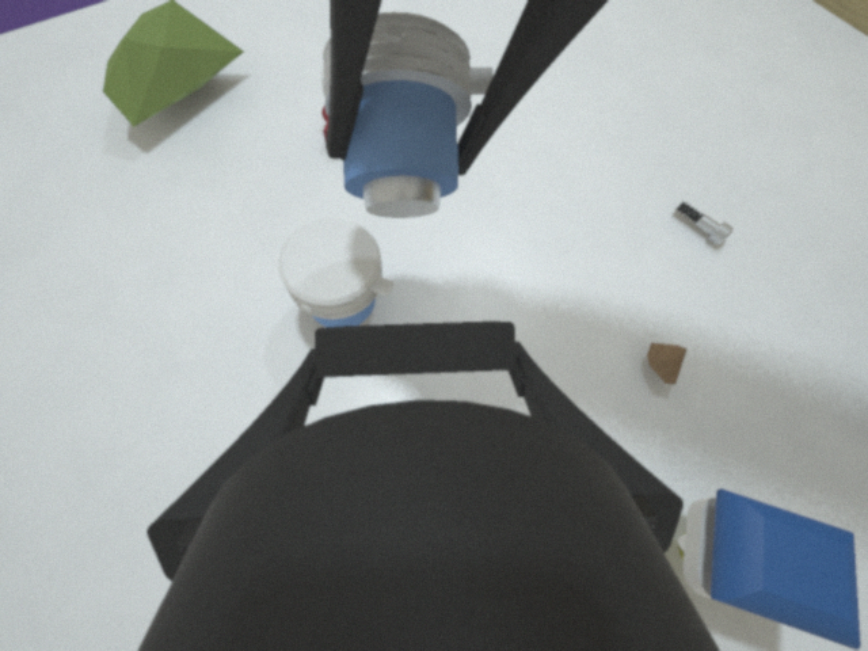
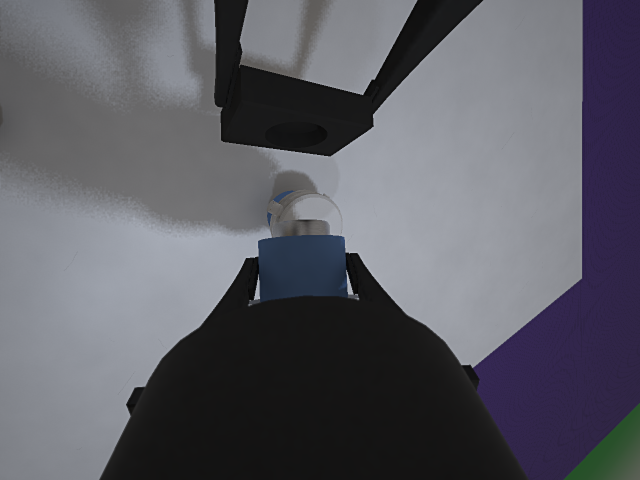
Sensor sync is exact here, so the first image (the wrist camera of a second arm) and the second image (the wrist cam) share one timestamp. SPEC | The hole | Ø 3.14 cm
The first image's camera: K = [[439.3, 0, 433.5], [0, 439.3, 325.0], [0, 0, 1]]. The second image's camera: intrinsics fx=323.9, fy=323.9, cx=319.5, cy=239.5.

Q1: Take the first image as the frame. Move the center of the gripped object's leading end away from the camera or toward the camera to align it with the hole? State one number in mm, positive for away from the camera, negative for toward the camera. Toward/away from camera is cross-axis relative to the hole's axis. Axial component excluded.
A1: -5.5
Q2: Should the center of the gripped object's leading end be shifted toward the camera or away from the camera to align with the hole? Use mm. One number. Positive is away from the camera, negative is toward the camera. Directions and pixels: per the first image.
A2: -5.5
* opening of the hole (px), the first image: (414, 323)
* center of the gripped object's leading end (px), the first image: (402, 209)
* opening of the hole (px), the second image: (296, 136)
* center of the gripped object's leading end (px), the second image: (300, 223)
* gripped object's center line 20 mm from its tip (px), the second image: (302, 263)
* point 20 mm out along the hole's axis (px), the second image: (298, 175)
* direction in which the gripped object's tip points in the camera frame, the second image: [-0.05, -0.99, 0.09]
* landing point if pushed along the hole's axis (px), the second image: (297, 140)
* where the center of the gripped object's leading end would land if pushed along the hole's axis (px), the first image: (406, 324)
